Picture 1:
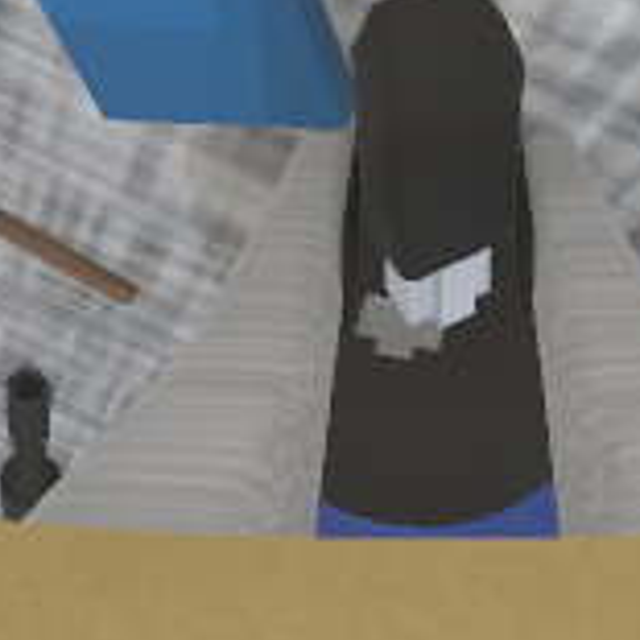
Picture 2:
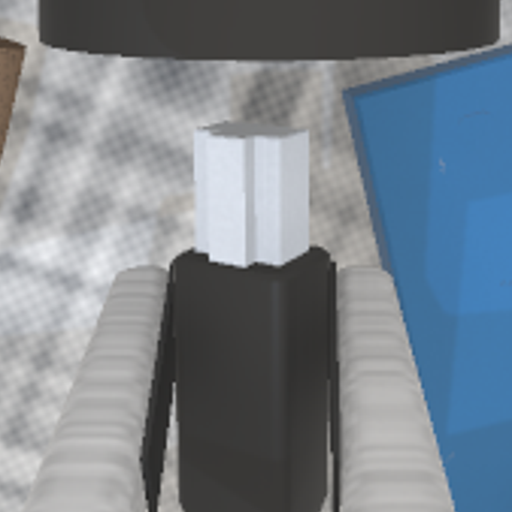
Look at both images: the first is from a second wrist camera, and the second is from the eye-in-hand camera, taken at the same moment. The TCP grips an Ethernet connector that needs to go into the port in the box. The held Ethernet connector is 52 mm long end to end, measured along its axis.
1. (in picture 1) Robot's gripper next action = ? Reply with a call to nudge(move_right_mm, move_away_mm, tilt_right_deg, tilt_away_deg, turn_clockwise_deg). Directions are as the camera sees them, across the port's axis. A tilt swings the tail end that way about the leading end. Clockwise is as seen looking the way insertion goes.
nudge(-4.9, 1.7, 0, 0, 41)
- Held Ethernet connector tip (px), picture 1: [437, 290]
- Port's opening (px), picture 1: [401, 321]
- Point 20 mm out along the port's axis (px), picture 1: [398, 240]
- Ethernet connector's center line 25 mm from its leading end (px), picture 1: [437, 176]
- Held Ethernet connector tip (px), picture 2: [251, 128]
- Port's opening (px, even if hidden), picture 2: [293, 37]
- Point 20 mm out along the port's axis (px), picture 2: [293, 203]
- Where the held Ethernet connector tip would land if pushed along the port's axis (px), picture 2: [250, 38]
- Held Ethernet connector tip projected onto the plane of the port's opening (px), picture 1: [437, 331]
